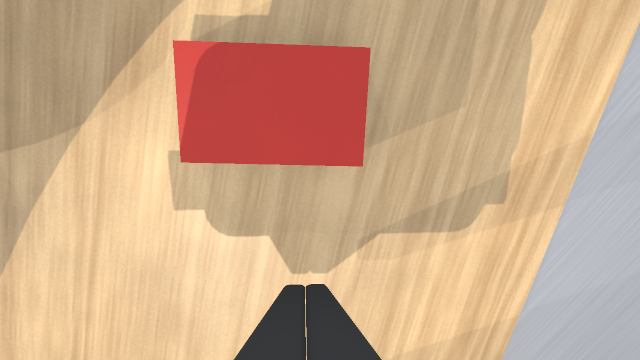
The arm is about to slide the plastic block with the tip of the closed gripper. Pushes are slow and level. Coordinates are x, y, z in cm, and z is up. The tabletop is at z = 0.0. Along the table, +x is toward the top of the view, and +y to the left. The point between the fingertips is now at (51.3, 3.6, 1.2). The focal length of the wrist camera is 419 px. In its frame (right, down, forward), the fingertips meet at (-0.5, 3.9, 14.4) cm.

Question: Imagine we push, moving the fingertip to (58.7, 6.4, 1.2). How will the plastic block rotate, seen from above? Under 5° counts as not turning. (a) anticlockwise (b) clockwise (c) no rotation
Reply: b

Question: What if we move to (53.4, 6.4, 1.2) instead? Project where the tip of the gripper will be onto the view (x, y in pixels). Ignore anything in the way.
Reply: (219, 240)

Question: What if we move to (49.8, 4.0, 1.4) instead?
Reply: (295, 334)
